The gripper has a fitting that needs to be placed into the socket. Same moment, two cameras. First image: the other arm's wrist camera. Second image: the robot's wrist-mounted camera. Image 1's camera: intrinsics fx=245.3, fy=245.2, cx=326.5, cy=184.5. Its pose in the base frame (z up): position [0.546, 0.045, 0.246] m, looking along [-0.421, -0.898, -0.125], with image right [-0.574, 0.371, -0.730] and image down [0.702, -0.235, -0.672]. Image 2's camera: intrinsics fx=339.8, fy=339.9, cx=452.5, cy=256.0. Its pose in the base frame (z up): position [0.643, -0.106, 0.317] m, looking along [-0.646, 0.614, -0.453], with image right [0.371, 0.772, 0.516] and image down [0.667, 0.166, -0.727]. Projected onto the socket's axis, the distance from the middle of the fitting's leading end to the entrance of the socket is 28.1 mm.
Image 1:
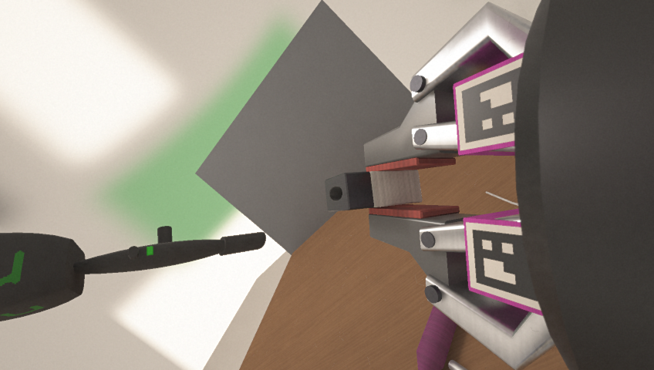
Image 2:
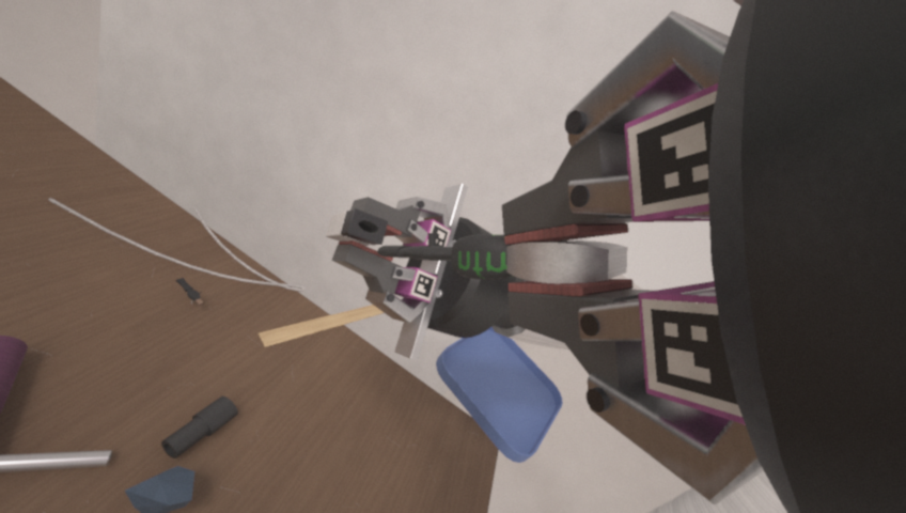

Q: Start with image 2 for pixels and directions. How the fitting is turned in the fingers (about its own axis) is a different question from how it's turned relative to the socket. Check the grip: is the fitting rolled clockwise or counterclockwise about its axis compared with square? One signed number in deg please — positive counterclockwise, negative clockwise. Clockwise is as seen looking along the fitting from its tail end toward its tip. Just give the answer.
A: +1
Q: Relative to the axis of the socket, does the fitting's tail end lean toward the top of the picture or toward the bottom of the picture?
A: down
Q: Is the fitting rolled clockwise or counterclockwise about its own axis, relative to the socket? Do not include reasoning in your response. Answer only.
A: counterclockwise
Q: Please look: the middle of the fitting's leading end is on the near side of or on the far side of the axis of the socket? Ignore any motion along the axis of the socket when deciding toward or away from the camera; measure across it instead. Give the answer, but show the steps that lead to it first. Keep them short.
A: Image 2: tip at [387, 250], socket at [368, 226]
Image 1: tip at [260, 240], socket at [335, 193]
Let g be the gap along the axis, d the offset away from image 2's camera, and s the offset downward in image 2
s ≈ 11.8 mm
In image 2 it looks 5.4 mm out along the axis: 0.42 g + 0.9 d - 0.07 s = 5.4
In image 1 it looks 25.6 mm out along the axis: 0.91 g - 0.38 d - 0.19 s = 25.6
Solving: g = 28.0 mm, d = -6.2 mm
Answer: near side
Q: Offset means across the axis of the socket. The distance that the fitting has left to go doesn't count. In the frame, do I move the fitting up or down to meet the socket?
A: up
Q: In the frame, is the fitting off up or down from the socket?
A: down
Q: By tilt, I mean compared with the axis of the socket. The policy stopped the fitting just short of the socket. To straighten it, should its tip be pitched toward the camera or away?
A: Its tip should be pitched away from the camera.
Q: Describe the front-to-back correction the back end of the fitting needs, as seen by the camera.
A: Leaning toward the camera
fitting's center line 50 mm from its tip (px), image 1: [28, 275]
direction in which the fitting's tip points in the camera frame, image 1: [0.81, -0.02, 0.58]
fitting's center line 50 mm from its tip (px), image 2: [485, 255]
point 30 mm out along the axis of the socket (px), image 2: [399, 221]
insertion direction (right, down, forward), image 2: [-0.62, 0.01, 0.78]
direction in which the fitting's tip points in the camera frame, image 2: [-0.78, -0.04, 0.63]
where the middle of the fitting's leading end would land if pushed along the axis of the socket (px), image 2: [360, 252]
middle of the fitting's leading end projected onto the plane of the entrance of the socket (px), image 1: [337, 229]
